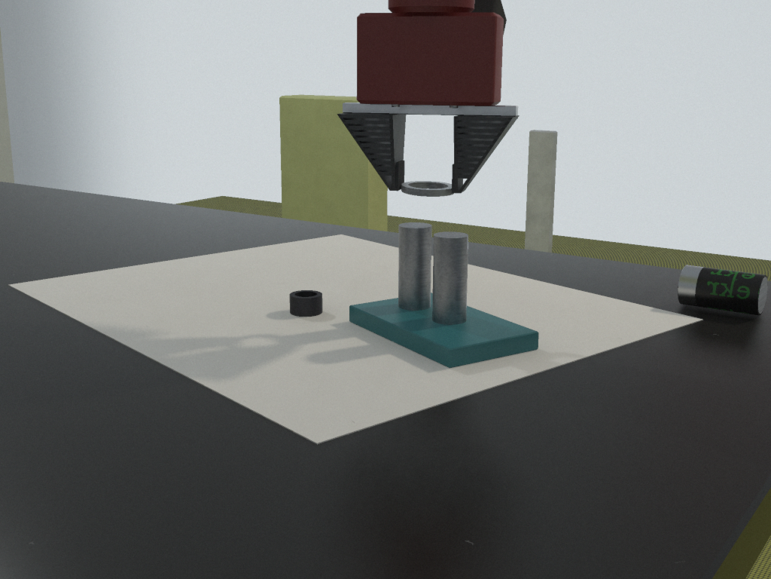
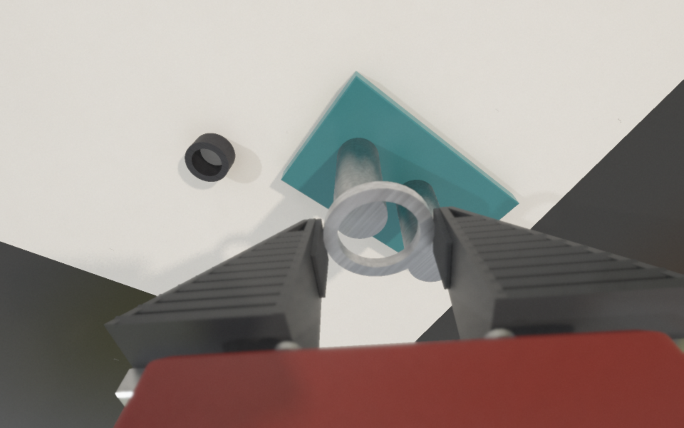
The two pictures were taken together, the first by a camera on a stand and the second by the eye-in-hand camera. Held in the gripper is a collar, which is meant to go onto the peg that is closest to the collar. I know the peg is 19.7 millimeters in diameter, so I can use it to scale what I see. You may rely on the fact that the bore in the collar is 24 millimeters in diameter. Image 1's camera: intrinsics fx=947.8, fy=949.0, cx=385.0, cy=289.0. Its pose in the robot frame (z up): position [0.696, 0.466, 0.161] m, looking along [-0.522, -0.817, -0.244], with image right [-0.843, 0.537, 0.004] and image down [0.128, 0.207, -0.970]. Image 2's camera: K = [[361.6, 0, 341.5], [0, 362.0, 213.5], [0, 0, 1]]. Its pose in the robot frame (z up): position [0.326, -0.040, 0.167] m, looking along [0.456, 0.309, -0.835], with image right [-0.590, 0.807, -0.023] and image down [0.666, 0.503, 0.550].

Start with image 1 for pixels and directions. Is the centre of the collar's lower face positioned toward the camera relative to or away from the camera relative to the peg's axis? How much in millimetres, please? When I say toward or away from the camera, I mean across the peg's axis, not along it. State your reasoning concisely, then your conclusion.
Image 1: leading end at (427, 192), peg at (415, 225)
Image 2: leading end at (377, 227), peg at (359, 216)
Let g be the gap along the axis, d the offset away from image 1's camera, and s the offset to the right in image 1
s ≈ 7.3 mm
In image 1 it looks 19.9 mm out along the axis: 0.98 g + 0.18 d = 19.9
In image 2 it looks 3.5 mm out along the axis: 0.56 g - 0.8 d - 0.23 s = 3.5
Solving: g = 19.0 mm, d = 6.9 mm
Answer: 6.9 mm away

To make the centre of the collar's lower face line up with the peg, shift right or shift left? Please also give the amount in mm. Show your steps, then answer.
Leading end at (427, 192), peg at (415, 225)
Gap along the axis ≈ 19.0 mm
Pushed straight on, it lands at (427, 223)
Its miss has a component of 12.1 px right
Scale that way ≈ 1.67 px/mm
Offset = 12.1 / 1.67 = 7.2 mm
Answer: 7.2 mm left
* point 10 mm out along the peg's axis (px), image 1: (415, 208)
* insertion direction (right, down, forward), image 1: [0.00, 0.97, 0.24]
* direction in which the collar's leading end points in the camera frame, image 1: [-0.03, 0.96, 0.27]
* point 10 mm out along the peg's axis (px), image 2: (360, 233)
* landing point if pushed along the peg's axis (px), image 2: (374, 195)
